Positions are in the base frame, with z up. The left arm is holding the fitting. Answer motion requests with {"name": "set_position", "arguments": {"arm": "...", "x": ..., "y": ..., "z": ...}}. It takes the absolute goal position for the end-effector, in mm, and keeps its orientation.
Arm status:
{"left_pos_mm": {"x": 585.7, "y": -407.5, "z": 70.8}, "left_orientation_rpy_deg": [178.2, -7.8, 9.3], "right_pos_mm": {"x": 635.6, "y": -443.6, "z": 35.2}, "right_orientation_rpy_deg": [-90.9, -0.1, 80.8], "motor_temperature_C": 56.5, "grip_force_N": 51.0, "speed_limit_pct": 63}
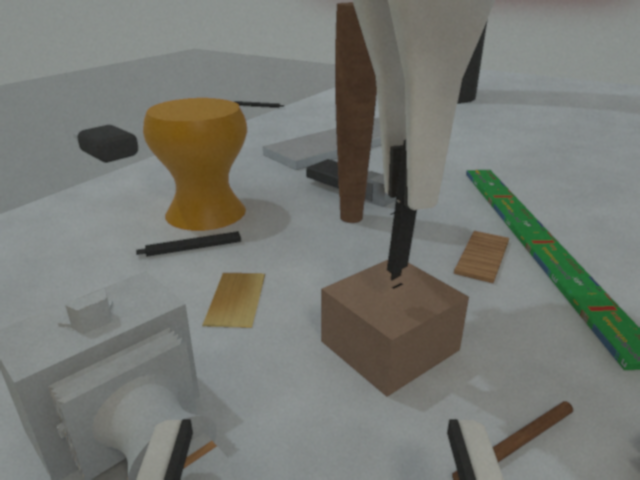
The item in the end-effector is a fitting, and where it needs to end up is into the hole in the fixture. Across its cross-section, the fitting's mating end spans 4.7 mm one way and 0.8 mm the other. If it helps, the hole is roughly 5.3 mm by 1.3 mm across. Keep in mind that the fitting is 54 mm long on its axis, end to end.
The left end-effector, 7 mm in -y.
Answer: {"name": "set_position", "arguments": {"arm": "left", "x": 585.7, "y": -414.5, "z": 70.8}}
